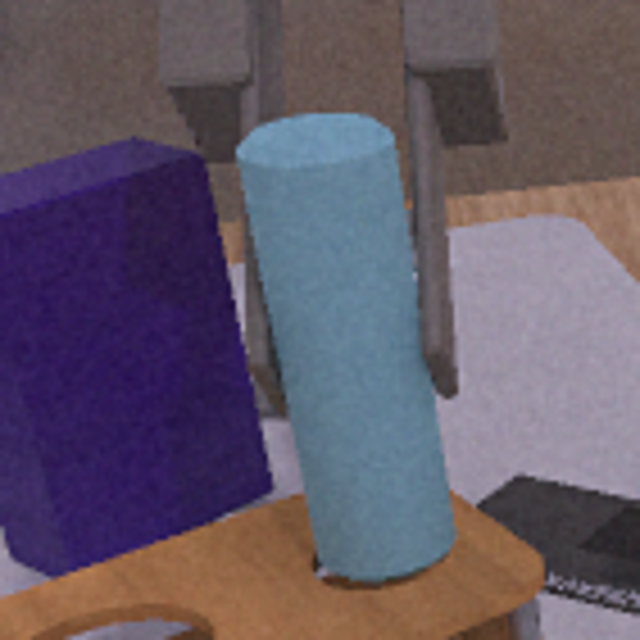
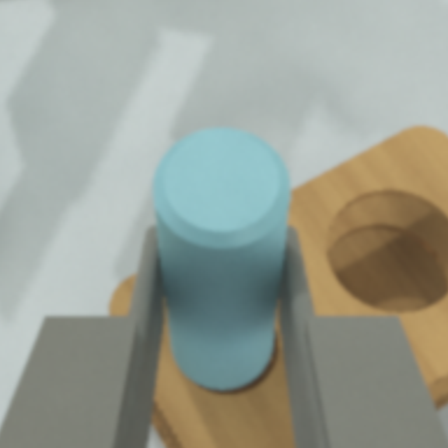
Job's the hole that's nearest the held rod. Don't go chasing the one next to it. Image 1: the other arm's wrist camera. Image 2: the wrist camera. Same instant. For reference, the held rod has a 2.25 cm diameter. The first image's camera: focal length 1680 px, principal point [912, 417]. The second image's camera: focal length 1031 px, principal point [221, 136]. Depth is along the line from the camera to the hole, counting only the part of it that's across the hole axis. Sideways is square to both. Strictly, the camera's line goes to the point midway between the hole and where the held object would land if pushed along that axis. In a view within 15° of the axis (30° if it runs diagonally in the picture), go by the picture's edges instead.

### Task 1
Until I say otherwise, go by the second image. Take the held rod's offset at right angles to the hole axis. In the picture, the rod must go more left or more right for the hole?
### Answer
More right
